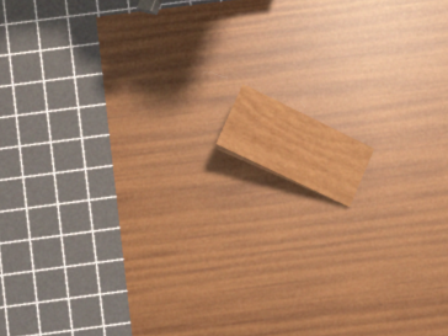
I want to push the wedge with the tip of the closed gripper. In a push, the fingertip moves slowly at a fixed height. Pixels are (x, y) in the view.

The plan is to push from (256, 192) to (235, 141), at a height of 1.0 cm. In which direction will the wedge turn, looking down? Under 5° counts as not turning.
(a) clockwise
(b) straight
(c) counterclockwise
a
